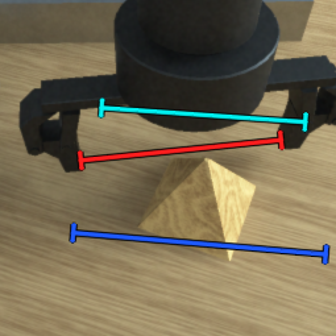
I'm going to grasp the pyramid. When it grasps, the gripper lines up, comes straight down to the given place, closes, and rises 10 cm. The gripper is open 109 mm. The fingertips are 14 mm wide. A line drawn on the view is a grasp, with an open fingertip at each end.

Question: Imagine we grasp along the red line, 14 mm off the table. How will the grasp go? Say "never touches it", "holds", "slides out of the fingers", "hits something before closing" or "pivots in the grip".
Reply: slides out of the fingers
